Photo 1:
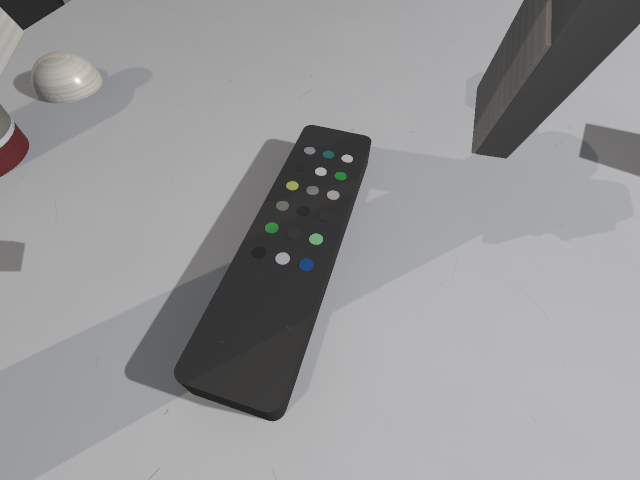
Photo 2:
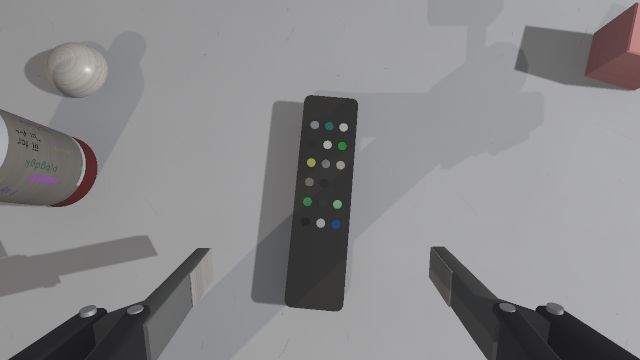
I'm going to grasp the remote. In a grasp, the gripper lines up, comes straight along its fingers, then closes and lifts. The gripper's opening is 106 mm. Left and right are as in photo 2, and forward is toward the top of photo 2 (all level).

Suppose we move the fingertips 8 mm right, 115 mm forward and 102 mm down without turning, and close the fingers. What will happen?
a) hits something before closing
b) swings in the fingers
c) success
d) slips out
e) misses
c
